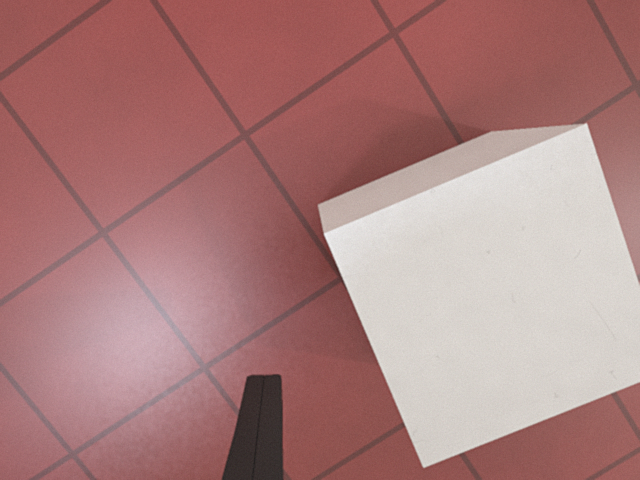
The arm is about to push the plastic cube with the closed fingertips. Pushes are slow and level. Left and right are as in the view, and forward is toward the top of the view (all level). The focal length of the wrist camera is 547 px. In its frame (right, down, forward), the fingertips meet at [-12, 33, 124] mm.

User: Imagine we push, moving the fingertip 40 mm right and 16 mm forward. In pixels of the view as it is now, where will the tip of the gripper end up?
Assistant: [442, 316]

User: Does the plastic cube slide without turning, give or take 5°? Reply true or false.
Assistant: true
